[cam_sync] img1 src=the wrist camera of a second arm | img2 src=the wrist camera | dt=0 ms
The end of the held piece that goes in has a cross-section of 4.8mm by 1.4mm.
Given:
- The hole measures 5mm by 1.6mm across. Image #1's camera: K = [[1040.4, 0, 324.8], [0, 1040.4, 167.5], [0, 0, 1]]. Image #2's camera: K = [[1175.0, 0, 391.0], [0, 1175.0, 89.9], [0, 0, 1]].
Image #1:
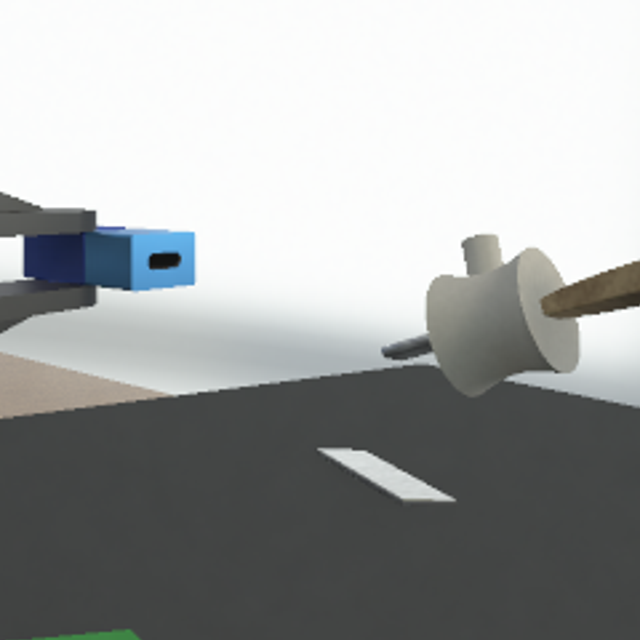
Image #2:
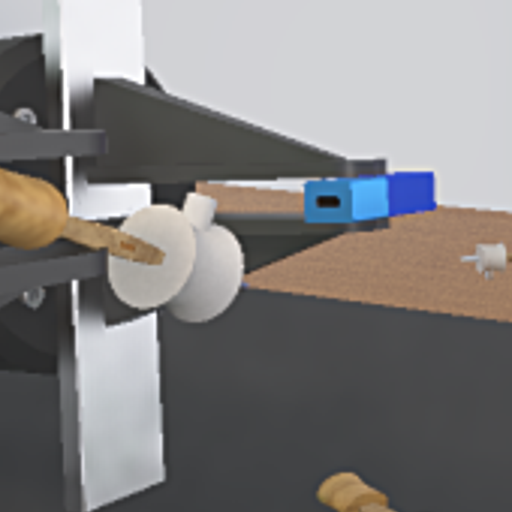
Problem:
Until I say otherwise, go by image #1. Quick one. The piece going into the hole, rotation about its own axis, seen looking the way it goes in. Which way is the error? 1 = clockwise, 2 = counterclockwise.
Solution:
1

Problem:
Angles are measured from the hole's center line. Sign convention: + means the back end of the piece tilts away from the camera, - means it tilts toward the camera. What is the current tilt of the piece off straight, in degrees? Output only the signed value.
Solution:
+6

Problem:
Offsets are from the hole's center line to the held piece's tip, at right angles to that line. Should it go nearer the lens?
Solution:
Yes

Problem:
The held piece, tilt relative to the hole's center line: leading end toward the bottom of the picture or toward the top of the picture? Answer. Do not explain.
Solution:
down

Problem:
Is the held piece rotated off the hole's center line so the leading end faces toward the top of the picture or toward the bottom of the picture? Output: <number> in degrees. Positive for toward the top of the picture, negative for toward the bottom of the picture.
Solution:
-20

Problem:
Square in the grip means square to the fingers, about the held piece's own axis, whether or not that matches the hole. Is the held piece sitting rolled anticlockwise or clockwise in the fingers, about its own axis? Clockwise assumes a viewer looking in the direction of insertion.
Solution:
clockwise

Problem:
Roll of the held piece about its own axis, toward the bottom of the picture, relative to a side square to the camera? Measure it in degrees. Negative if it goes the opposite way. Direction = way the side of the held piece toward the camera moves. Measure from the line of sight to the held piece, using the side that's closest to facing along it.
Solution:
-13

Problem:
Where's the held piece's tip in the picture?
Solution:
(392, 353)

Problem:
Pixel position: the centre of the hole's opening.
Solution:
(164, 260)

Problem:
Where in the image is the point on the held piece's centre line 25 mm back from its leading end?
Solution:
(603, 294)

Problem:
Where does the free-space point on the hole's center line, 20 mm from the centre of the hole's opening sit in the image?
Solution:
(279, 271)

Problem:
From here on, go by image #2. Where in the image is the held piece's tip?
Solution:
(235, 284)

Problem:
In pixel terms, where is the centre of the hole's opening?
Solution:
(327, 202)

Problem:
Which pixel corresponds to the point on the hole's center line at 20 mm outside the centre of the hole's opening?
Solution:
(243, 213)

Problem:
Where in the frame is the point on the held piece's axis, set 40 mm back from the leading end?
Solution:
(36, 216)

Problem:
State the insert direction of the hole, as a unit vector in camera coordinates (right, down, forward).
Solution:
[0.59, -0.01, 0.80]

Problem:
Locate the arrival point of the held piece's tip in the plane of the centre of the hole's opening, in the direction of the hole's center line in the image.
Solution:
(367, 258)

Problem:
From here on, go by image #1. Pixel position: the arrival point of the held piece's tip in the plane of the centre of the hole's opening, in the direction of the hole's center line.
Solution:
(210, 326)

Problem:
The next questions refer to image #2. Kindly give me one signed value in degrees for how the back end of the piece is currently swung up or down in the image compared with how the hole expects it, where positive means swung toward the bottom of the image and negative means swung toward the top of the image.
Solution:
-18°

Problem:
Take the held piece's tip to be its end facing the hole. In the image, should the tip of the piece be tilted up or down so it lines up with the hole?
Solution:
up

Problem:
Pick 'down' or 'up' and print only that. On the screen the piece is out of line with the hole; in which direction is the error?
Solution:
down

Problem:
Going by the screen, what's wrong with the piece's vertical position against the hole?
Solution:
It's low

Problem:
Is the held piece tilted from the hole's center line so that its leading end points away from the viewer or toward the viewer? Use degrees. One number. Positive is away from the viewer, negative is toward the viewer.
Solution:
+12
